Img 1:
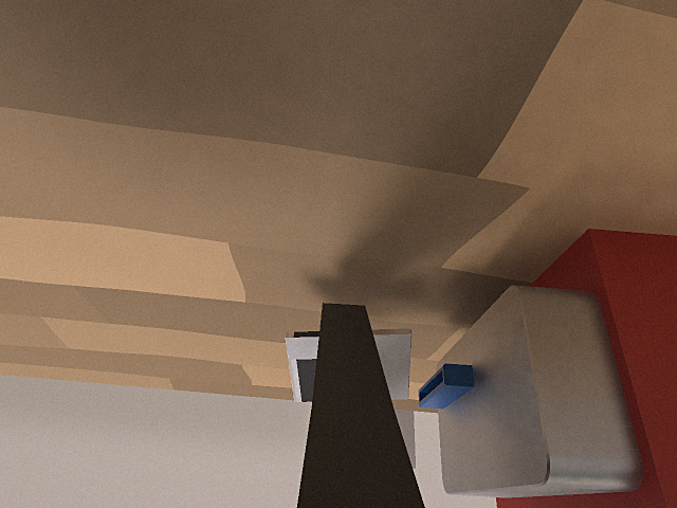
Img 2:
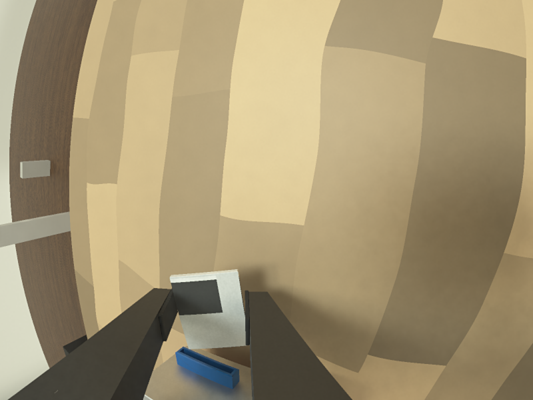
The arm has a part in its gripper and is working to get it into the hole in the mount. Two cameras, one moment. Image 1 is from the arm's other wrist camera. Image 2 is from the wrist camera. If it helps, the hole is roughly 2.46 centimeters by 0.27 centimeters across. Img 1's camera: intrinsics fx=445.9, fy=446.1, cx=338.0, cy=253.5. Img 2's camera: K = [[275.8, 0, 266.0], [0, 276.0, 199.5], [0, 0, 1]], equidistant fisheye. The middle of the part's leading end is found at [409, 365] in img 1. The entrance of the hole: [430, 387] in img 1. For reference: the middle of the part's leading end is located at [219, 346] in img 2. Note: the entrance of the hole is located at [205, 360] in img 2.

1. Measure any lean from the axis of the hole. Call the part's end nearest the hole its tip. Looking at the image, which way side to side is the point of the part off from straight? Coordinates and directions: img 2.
Right
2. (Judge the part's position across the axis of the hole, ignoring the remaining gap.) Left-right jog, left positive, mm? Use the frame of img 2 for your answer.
5.7 mm
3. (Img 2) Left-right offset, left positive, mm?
-5.7 mm
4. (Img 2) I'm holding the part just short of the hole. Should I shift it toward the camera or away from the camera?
I should shift it toward the camera.
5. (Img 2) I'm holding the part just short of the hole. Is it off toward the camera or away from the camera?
It's off away from the camera.
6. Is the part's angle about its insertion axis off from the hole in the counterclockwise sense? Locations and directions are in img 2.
Yes.
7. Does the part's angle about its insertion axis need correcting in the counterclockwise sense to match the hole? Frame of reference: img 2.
No.
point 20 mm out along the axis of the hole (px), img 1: [356, 382]
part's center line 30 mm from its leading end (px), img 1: [297, 368]
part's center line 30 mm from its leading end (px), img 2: [204, 278]
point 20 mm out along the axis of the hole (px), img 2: [201, 320]
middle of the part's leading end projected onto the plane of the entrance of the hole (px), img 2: [219, 358]
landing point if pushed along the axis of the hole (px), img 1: [432, 367]
